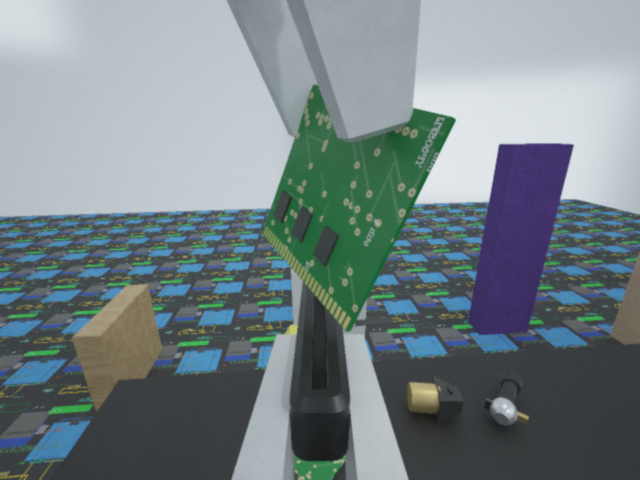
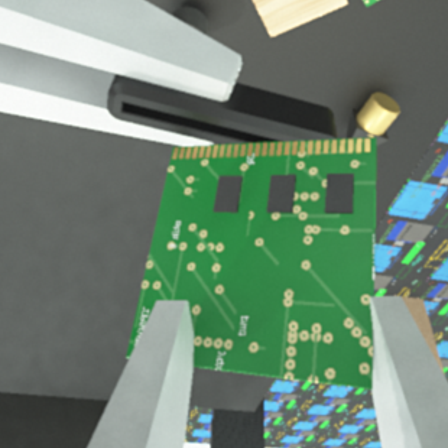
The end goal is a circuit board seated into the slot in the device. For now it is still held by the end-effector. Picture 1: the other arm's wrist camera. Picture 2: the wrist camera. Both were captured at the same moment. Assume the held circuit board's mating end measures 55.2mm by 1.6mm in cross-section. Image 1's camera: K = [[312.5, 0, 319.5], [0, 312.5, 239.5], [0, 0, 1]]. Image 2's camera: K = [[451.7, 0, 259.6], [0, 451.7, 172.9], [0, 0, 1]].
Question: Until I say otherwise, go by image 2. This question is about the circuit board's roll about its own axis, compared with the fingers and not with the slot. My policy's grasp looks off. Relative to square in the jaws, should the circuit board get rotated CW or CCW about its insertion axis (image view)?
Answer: CW

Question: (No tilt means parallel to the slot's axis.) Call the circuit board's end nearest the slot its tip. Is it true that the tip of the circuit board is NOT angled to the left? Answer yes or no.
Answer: yes

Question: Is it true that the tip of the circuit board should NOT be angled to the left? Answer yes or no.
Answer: no

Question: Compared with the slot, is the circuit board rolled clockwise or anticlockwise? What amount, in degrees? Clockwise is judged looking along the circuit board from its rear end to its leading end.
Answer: anticlockwise, 34°

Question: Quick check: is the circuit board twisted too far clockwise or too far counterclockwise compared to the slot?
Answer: counterclockwise

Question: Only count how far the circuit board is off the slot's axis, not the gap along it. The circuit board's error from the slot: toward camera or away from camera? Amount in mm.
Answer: Toward camera, 4 mm.

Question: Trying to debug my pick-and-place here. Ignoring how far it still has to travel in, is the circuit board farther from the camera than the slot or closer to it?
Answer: Closer

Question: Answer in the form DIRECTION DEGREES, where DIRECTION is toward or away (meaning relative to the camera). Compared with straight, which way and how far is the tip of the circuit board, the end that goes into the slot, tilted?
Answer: toward 20

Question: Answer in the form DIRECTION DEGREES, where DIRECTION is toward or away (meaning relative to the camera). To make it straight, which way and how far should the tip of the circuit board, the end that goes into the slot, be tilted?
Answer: away 20
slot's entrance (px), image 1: (319, 314)
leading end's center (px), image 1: (297, 273)
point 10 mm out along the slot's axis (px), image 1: (319, 284)
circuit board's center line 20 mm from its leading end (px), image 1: (320, 217)
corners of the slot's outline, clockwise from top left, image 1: (315, 272), (324, 272), (327, 388), (311, 388)
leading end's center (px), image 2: (267, 143)
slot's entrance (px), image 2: (225, 132)
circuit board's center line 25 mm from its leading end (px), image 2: (256, 235)
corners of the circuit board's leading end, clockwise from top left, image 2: (175, 146), (372, 137), (373, 140), (178, 148)
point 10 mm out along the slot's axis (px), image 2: (223, 157)
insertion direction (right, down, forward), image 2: [0.00, -0.71, 0.70]
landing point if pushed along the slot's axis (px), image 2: (267, 122)
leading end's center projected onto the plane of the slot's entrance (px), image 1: (298, 296)

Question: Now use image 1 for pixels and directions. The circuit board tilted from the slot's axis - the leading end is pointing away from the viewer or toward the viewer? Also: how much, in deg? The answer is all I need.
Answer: away, 1°

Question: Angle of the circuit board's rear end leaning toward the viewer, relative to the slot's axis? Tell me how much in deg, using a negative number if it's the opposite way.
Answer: +1
